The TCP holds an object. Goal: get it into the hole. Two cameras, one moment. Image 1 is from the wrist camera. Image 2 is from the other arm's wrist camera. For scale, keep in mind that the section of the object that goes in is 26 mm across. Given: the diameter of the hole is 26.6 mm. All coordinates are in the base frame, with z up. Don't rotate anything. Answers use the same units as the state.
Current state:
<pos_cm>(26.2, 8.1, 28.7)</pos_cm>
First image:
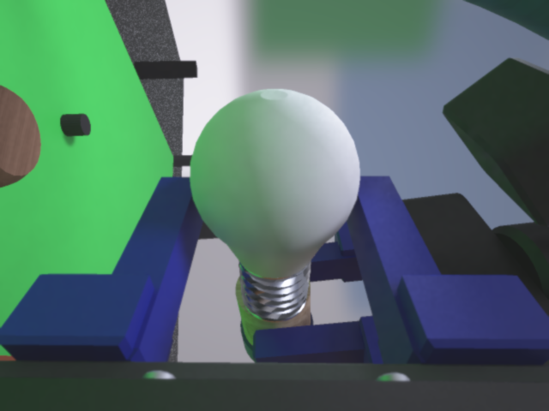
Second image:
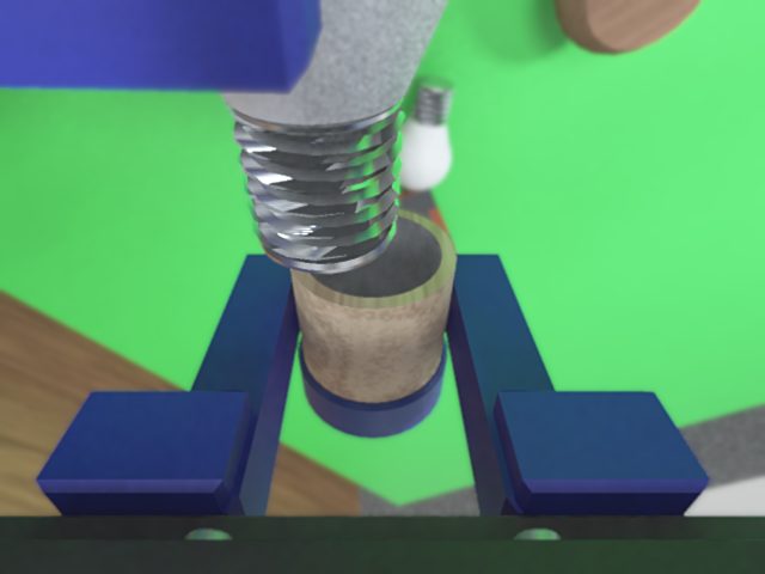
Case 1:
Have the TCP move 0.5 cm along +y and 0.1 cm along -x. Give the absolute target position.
(26.1, 8.6, 28.7)
